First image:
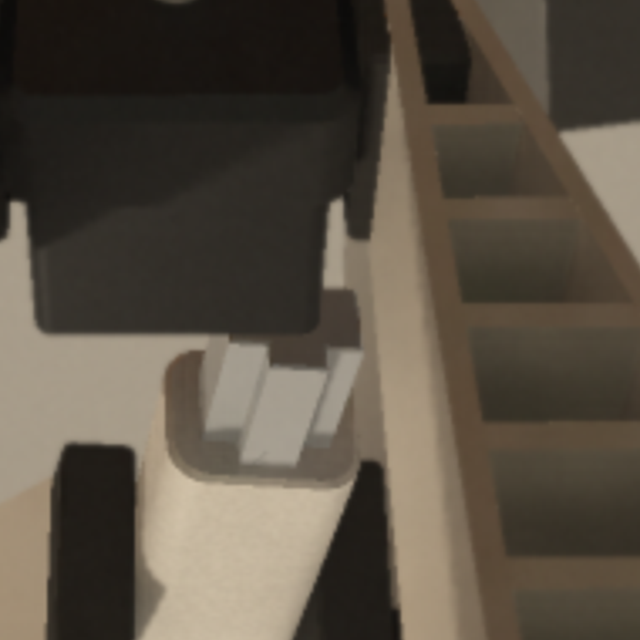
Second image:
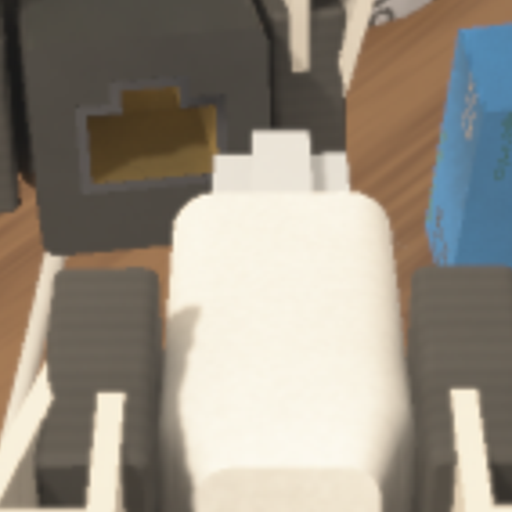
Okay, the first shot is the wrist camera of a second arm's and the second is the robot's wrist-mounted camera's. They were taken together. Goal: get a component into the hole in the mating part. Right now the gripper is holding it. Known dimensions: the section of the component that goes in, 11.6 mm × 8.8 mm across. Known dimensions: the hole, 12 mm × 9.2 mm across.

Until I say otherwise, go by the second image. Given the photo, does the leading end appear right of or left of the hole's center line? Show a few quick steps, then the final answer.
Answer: Leading end at (280, 186), hole at (153, 144)
Gap along the axis ≈ 11.8 mm
Pushed straight in, it lands at (260, 131)
Its miss has a component of 106.3 px right
Scale that way ≈ 10.68 px/mm
Offset = 106.3 / 10.68 = 10.0 mm
So: right
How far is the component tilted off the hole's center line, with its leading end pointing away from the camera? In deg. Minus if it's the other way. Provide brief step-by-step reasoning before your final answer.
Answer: If it were straight, the component would be seen about 28° from end-on
It's seen about 26° from end-on
Its back end leans 28 - 26 = 2° closer to the camera, so its leading end points farther from the camera
So: 2
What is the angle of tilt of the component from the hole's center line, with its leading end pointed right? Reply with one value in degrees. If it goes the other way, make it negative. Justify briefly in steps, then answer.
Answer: Leading end at (280, 186)
50 mm back along its center line: (287, 507)
If it were straight, that would be at (396, 507)
The difference has a component of 104.3 px left
At about 14.71 px/mm, that's 104.3 / 14.71 = 7.1 mm
Its back end leans asin(7.1 / 50) = 8° that way, so its leading end points right
So: 8
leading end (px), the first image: (294, 314)
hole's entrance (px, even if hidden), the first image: (175, 224)
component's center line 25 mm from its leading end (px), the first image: (243, 474)
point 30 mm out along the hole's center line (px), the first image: (174, 430)
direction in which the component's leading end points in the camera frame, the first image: [0.14, -0.74, -0.66]
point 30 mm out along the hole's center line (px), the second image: (192, 300)
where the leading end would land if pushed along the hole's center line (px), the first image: (300, 226)
